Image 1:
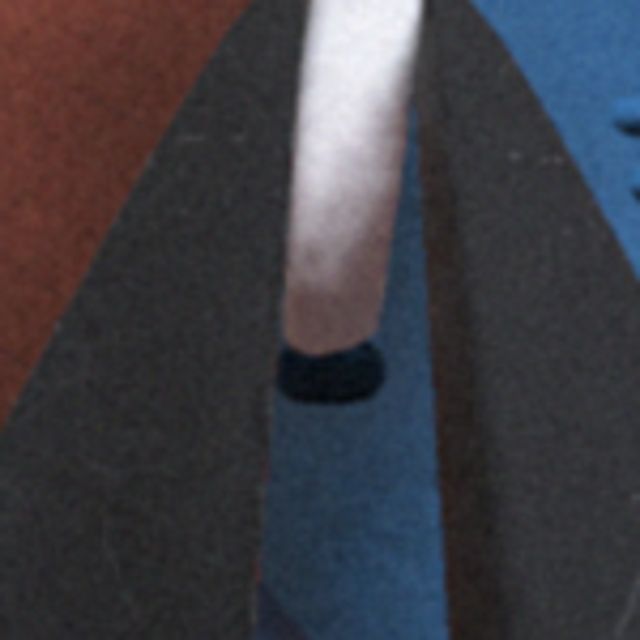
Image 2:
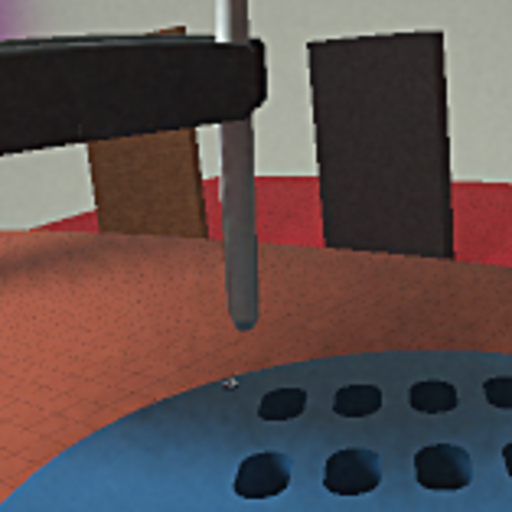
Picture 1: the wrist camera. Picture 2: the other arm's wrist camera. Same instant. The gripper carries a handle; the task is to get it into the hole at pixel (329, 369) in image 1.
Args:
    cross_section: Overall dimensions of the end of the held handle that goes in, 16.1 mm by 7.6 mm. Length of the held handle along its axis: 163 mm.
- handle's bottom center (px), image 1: [330, 338]
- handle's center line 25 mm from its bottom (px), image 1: [341, 234]
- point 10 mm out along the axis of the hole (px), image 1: [328, 340]
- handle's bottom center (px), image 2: [243, 323]
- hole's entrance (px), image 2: [282, 403]
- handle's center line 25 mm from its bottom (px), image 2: [239, 230]
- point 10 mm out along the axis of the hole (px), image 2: [278, 369]
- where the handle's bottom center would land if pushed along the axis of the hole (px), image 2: [254, 406]
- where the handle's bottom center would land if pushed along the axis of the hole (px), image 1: [333, 411]

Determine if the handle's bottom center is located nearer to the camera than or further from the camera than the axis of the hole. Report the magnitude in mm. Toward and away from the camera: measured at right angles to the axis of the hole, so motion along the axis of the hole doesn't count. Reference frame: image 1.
8 mm nearer

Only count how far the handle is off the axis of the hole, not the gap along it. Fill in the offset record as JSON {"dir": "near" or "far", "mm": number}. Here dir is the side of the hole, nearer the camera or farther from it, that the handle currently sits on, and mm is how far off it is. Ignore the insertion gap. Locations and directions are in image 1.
{"dir": "near", "mm": 8}

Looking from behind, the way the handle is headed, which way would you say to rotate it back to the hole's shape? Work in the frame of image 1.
Clockwise.

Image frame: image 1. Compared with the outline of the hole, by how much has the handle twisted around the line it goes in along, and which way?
Anticlockwise, 16°.

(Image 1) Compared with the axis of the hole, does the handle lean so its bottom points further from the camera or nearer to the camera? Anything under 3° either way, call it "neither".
nearer

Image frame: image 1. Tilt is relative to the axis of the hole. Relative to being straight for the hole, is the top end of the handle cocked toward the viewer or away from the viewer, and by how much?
Away from the viewer, 5°

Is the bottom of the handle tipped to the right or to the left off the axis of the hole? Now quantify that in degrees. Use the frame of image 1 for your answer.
6° left

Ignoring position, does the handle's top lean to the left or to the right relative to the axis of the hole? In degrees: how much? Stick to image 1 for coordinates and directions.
6° right

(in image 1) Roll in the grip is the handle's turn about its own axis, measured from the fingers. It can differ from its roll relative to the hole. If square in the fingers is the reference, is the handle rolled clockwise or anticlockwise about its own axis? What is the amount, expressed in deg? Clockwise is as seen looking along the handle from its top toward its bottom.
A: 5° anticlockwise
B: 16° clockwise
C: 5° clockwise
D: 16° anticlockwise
D

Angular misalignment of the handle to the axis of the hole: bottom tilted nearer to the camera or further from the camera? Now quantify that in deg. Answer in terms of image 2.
6° further

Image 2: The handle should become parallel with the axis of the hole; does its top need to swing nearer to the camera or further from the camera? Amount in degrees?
6° further
